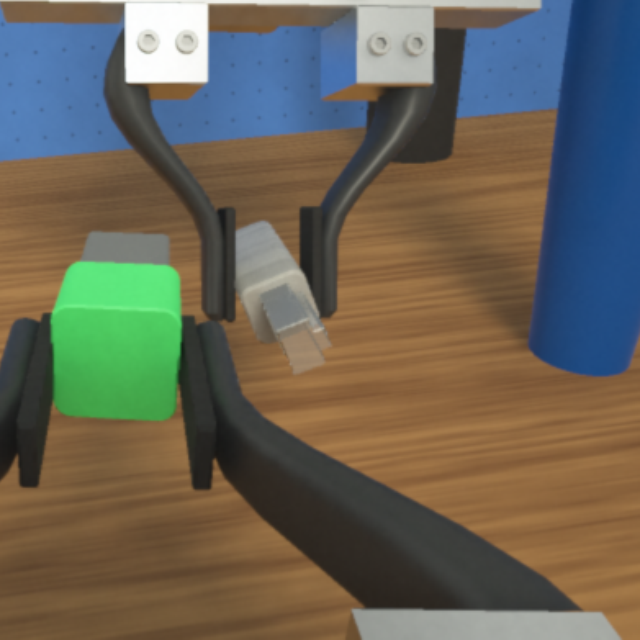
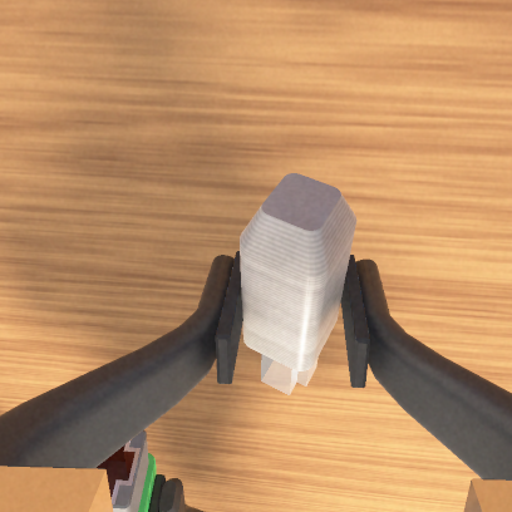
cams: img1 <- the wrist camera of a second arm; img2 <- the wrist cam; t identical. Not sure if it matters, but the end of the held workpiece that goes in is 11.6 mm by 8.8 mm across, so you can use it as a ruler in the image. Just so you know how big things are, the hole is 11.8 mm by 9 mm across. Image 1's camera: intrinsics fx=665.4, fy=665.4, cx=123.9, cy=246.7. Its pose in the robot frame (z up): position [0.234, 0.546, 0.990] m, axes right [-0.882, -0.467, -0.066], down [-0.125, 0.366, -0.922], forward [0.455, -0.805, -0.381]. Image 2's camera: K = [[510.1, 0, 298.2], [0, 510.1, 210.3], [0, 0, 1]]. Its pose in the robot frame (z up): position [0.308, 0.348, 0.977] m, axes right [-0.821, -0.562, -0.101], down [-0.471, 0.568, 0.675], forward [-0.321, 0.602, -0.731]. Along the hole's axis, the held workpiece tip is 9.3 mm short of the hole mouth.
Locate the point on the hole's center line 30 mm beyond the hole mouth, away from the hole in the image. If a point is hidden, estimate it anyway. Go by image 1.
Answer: (135, 212)
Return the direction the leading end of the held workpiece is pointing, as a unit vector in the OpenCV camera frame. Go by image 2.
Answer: [-0.06, 0.70, 0.71]
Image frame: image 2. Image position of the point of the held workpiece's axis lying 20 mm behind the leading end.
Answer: (292, 313)
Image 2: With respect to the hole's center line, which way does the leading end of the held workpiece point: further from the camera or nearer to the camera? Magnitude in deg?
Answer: 1° further
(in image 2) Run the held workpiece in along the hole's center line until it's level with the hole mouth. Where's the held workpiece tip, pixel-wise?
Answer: (281, 386)
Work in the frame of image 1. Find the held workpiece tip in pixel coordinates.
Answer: (301, 347)
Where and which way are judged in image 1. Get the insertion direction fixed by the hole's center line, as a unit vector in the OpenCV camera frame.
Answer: [-0.06, 0.39, -0.92]
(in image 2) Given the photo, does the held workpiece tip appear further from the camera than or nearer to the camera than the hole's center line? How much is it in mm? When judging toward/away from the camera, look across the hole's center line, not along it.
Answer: 17 mm further
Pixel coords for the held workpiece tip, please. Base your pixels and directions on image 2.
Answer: (288, 365)
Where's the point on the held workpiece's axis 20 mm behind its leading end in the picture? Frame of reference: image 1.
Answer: (275, 298)
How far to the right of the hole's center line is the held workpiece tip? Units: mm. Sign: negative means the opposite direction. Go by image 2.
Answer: 35
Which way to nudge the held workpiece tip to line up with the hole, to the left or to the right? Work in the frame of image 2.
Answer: left
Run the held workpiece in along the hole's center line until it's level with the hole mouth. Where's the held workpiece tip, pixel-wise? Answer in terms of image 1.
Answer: (311, 374)
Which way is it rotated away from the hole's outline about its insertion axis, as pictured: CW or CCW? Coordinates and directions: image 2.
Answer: CW
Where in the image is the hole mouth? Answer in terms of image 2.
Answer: (101, 463)
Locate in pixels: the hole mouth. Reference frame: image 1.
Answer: (128, 270)
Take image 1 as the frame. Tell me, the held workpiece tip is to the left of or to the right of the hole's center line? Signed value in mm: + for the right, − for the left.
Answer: 29
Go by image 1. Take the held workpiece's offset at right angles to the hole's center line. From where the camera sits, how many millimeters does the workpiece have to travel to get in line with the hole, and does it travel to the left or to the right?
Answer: 29 mm, to the left
